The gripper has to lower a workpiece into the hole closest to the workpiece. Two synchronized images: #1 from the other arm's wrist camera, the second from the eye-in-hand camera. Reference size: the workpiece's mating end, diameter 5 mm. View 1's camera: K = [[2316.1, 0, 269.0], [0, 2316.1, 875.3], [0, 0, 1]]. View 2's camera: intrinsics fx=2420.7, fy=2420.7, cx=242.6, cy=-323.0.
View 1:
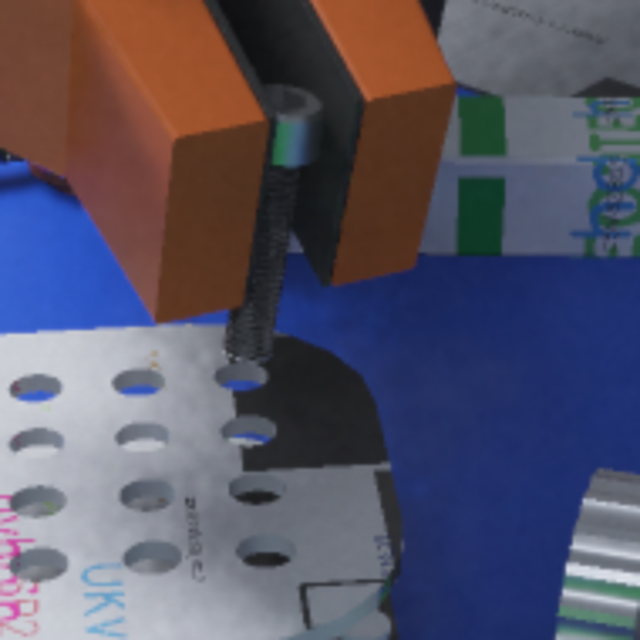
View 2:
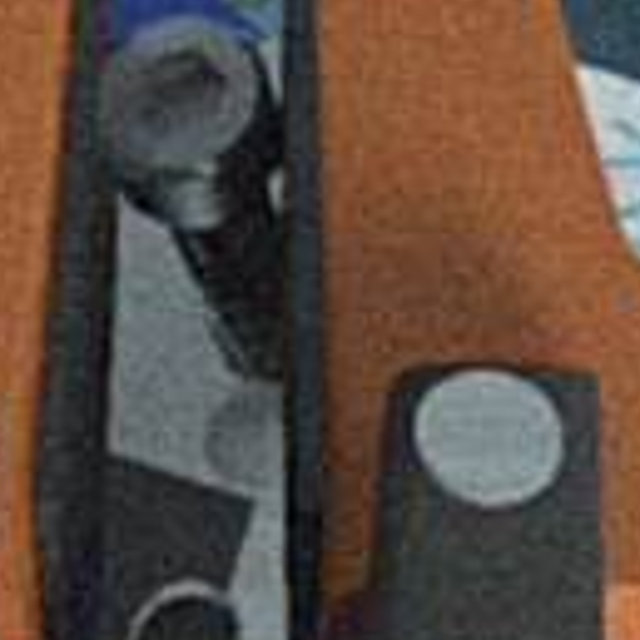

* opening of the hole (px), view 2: (255, 435)
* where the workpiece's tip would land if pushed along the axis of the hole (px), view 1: (250, 488)
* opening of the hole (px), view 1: (257, 488)
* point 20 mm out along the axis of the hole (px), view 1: (253, 316)
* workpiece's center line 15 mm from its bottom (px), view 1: (268, 212)
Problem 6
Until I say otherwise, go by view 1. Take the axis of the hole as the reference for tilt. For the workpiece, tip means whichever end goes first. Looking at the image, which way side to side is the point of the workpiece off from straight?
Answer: Left
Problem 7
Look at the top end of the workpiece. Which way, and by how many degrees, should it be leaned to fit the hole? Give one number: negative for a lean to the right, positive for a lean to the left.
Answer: +9°
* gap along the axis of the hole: 1.60 cm
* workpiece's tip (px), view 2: (269, 340)
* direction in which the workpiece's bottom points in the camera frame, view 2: [0.15, 0.60, 0.78]
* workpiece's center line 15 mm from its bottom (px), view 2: (220, 209)
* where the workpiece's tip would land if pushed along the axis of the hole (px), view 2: (266, 441)
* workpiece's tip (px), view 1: (247, 351)
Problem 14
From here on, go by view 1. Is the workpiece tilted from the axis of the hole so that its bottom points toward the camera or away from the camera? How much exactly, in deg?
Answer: 1° toward
